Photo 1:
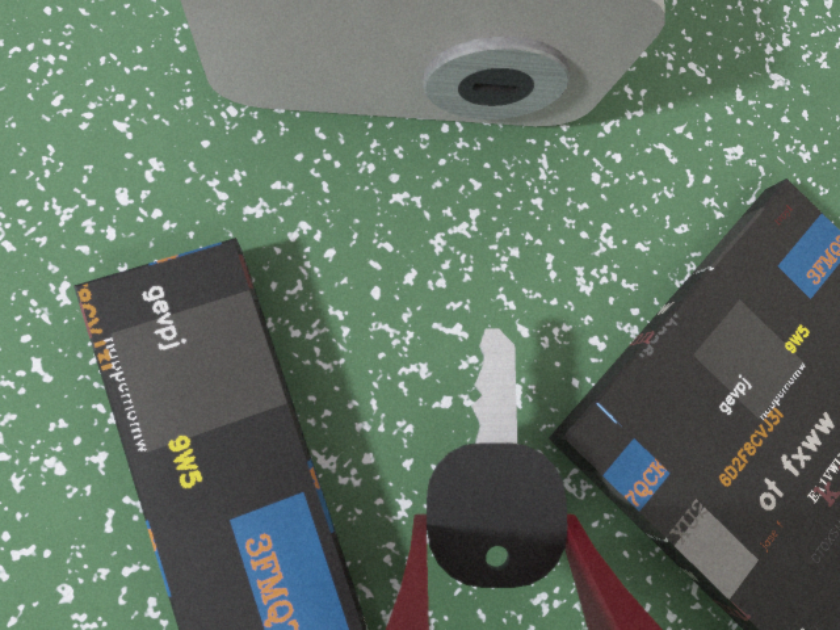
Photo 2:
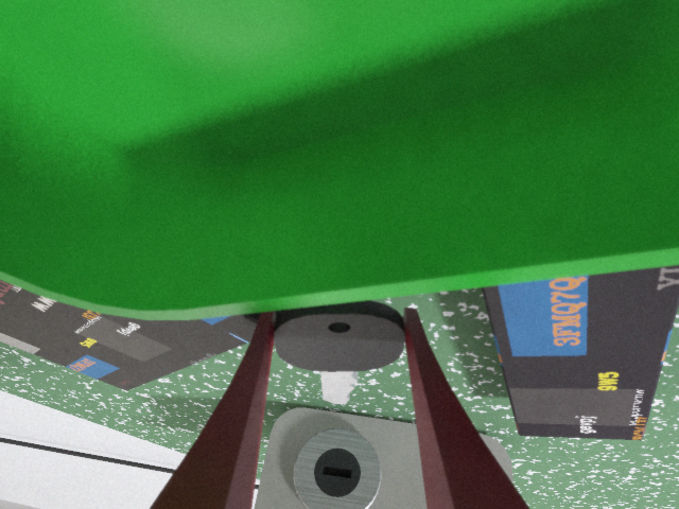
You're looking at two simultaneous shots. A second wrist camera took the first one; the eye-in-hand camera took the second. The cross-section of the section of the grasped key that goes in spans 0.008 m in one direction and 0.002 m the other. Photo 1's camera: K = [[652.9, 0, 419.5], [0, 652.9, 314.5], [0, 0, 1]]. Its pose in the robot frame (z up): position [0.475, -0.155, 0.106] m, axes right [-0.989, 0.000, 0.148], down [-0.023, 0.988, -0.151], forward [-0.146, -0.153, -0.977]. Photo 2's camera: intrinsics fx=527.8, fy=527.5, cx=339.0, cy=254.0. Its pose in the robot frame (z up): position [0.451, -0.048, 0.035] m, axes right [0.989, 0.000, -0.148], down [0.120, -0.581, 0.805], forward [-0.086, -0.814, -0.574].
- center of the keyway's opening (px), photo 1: (495, 88)
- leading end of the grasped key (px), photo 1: (491, 329)
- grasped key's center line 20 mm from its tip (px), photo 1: (494, 441)
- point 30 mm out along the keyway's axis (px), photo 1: (498, 246)
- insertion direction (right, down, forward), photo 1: [0.00, -0.99, 0.15]
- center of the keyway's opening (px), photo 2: (337, 472)
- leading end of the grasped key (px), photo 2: (340, 400)
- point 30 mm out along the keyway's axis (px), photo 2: (337, 443)
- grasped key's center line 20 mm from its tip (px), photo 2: (339, 365)
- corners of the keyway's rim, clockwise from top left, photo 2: (324, 465), (352, 469), (350, 478), (322, 474)
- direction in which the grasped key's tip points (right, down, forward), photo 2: [0.01, 0.58, 0.81]
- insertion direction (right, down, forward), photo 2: [0.00, 0.58, 0.81]
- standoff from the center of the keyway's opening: 44 mm
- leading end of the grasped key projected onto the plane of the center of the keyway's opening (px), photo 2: (340, 450)
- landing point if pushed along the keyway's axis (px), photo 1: (487, 103)
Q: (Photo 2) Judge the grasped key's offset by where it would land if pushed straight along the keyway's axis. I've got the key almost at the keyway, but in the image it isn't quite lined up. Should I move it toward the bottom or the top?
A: bottom
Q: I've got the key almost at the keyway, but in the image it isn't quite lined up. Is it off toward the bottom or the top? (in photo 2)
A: top
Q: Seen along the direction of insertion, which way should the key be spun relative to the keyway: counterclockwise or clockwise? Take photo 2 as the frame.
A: It should be spun clockwise.
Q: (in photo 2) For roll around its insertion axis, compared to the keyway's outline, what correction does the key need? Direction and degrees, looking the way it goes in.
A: Clockwise 8°
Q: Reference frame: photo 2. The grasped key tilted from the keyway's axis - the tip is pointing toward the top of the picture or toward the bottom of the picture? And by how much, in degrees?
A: 0°
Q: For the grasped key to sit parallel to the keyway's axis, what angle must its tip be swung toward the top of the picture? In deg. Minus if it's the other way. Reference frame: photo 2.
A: 0
